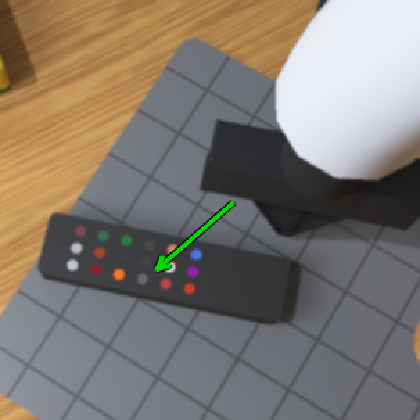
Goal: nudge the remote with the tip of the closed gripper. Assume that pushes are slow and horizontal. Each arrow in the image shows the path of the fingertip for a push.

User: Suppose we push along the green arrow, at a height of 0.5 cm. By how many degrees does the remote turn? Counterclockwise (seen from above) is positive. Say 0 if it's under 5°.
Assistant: 0
